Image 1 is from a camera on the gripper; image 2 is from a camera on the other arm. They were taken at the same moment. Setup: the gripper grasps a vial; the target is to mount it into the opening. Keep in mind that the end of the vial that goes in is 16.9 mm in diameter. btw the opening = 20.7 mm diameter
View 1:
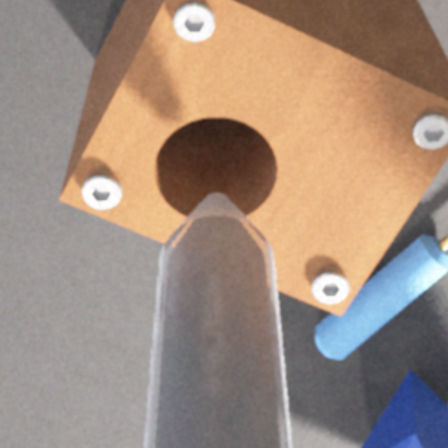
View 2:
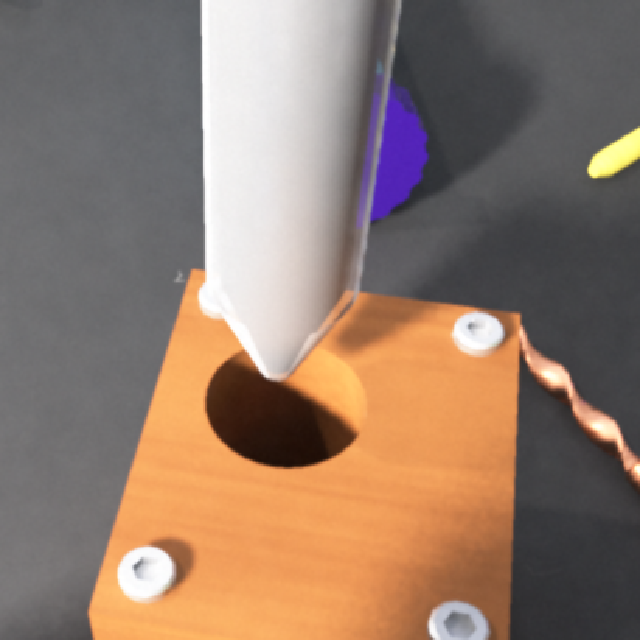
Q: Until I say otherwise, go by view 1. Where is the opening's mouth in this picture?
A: (216, 171)
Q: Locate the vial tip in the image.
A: (216, 203)
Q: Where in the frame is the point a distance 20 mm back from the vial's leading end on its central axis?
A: (217, 286)
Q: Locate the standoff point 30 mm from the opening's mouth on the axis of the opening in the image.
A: (216, 290)
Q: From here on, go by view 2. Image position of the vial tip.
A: (277, 367)
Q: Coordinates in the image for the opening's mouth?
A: (285, 401)
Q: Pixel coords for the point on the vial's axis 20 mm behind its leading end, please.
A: (285, 245)
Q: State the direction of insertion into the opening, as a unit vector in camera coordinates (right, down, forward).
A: [0.02, 0.61, 0.79]
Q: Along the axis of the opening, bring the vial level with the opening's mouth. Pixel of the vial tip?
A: (275, 404)
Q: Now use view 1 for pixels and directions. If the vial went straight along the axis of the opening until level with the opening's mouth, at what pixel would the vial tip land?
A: (216, 178)
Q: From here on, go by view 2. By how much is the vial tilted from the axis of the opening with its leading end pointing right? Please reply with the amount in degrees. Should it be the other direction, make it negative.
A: +0.1
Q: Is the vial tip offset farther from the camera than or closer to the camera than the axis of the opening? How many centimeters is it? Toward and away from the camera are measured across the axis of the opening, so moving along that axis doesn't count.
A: 0.06 cm closer
